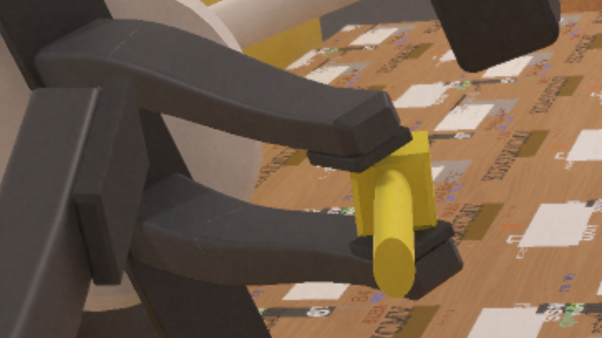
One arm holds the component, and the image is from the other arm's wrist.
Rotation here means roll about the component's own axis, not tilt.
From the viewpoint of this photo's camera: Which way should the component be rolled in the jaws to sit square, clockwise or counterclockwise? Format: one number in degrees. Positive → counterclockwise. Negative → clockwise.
16

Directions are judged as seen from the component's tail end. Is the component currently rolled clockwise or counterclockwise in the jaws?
counterclockwise

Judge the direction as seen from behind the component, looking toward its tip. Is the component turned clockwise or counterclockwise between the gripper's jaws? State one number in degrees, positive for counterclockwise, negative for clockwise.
16

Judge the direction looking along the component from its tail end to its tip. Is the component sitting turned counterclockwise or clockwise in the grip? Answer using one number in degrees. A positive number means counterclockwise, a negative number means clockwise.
16
